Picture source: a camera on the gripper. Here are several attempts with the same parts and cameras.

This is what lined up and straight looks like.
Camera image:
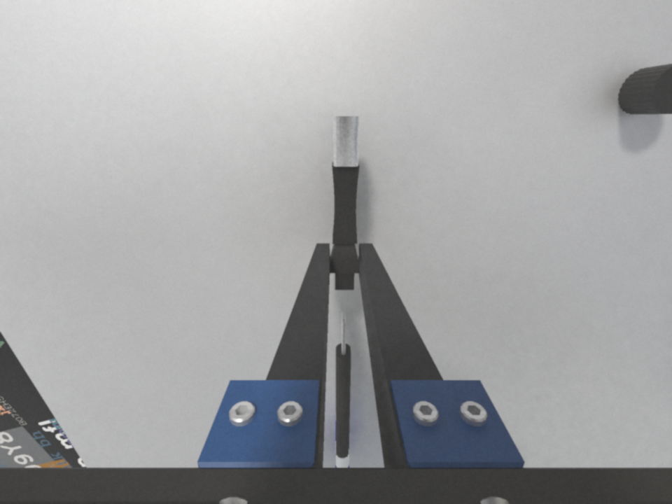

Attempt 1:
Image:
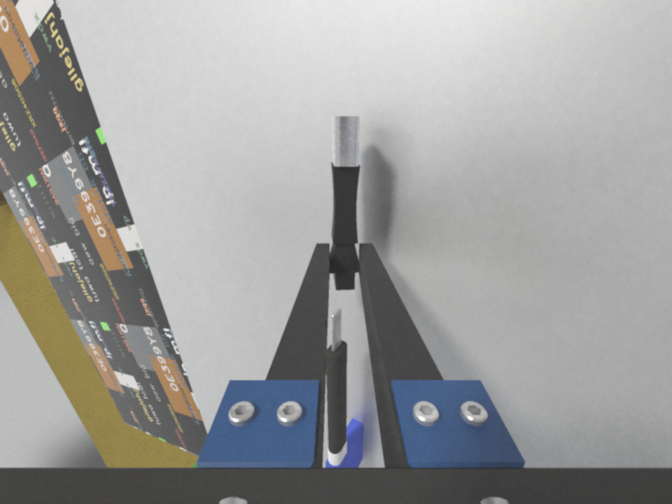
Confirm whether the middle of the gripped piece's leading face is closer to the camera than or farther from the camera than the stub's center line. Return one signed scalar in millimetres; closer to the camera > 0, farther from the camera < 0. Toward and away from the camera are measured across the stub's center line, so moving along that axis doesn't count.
-3.7

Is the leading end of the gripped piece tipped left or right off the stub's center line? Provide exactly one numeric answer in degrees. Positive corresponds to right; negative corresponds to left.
0

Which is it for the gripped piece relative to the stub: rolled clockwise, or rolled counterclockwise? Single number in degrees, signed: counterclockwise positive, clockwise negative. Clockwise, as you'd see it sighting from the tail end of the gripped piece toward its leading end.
34

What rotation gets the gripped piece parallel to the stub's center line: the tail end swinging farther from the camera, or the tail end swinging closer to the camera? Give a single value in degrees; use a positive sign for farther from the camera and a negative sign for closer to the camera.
-1

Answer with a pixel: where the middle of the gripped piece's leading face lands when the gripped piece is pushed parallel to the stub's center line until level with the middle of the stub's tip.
(343, 306)

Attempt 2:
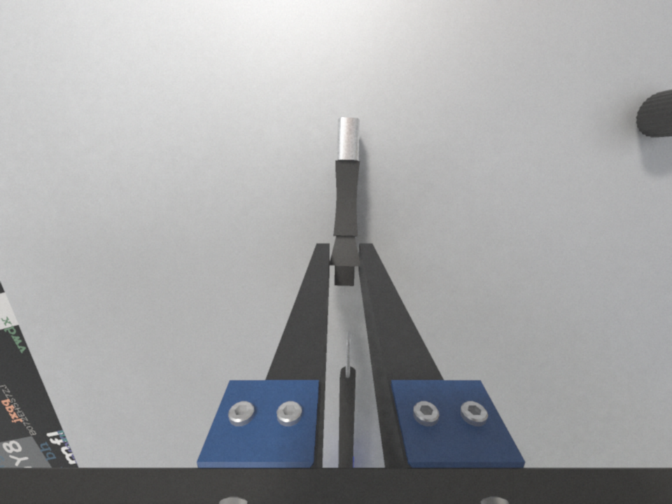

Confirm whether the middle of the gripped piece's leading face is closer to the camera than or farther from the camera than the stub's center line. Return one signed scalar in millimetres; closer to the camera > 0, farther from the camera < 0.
-0.2

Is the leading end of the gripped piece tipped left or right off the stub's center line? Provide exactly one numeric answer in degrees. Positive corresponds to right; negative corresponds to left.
0

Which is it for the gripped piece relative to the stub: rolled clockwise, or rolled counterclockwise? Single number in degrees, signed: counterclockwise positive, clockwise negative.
5

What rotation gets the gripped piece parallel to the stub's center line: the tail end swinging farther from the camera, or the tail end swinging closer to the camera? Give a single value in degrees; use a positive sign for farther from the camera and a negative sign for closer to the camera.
-15

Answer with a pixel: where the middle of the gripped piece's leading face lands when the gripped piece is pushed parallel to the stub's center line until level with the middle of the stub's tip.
(342, 334)

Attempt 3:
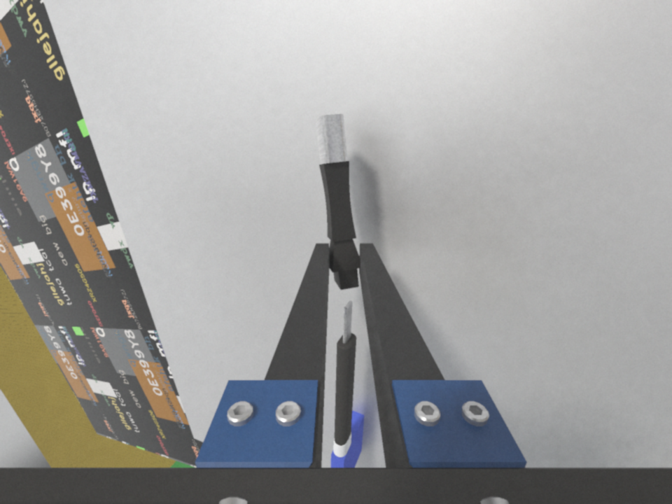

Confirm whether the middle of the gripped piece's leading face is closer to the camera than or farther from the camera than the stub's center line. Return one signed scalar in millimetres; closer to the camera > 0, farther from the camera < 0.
2.6

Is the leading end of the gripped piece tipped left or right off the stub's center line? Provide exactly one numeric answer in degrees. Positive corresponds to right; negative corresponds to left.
8

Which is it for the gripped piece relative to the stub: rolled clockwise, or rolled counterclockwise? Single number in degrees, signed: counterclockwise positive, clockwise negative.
37

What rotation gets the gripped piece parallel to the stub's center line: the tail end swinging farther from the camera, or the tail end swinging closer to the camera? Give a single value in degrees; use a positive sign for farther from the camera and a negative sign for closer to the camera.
-9

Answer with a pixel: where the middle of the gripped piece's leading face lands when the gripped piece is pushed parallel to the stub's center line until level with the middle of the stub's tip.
(345, 307)

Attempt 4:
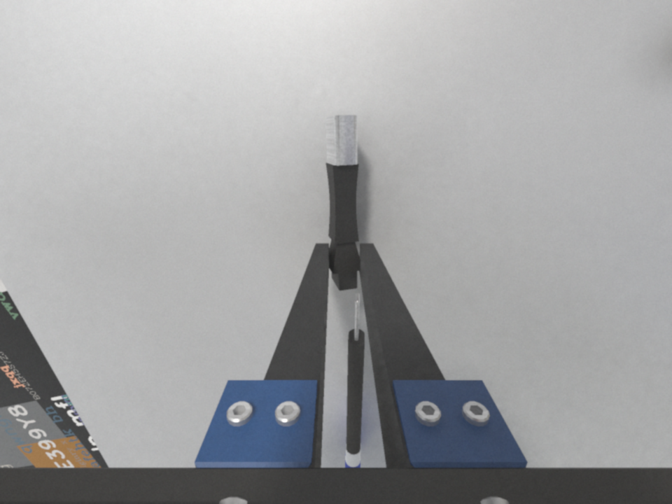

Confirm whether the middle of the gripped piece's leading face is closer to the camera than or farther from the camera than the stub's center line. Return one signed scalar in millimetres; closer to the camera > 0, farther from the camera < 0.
-8.0

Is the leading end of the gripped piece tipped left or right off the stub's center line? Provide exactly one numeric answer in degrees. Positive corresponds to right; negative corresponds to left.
2

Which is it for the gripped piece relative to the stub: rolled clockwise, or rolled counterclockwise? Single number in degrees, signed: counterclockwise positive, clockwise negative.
19

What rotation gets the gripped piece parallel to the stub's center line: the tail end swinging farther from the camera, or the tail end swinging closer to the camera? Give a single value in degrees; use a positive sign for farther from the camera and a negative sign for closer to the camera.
-2

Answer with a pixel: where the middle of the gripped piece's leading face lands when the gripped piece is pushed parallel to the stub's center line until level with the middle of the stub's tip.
(344, 287)
